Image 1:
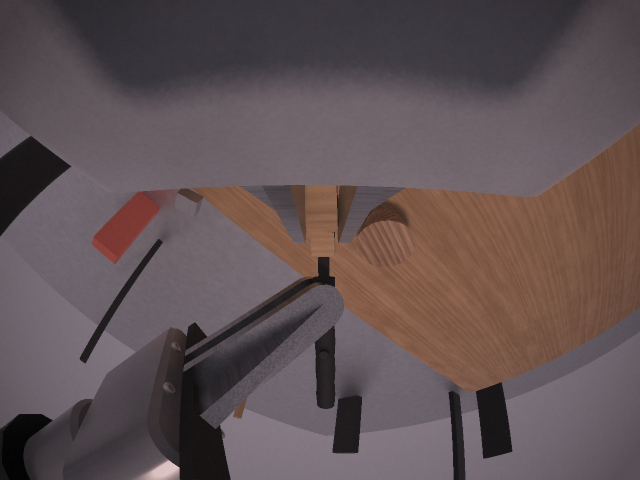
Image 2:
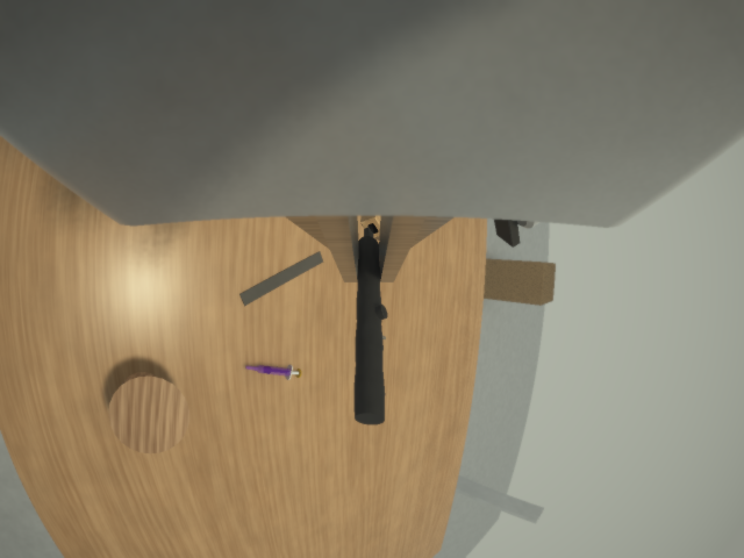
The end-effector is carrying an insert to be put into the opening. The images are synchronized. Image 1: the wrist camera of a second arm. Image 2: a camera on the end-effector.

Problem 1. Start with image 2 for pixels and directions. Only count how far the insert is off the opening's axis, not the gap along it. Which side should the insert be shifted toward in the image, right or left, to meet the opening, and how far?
Right, 1 mm

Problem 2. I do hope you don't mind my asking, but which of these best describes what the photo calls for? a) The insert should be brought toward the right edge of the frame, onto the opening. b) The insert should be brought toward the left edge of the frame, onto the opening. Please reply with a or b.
a

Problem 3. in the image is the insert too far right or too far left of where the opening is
too far left

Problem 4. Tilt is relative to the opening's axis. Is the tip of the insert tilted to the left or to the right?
The tip is tilted to the left.

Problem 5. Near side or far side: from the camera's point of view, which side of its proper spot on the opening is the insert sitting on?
Far side

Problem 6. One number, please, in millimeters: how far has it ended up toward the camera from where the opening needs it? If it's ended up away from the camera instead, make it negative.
-1 mm

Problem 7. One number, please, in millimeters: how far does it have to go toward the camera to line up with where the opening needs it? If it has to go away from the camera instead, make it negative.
+1 mm

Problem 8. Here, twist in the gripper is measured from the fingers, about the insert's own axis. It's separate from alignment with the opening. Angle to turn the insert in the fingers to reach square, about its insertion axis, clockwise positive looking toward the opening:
+29.6°

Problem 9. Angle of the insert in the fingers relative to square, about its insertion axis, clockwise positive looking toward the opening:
-29.6°

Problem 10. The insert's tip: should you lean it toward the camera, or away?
toward

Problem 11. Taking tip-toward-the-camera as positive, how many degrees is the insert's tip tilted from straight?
-3.5 degrees

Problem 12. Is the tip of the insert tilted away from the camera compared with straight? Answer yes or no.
yes
